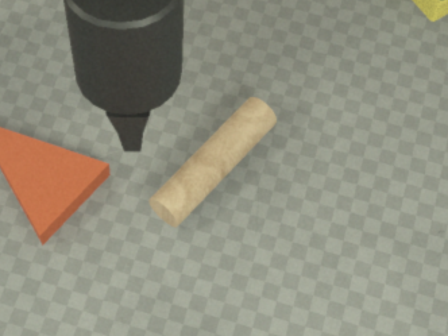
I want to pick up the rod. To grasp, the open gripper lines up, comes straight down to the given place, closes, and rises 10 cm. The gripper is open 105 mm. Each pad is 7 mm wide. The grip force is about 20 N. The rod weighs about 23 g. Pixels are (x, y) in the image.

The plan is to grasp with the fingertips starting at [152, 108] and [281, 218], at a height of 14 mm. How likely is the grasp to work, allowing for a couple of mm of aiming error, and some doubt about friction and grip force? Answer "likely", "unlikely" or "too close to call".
too close to call
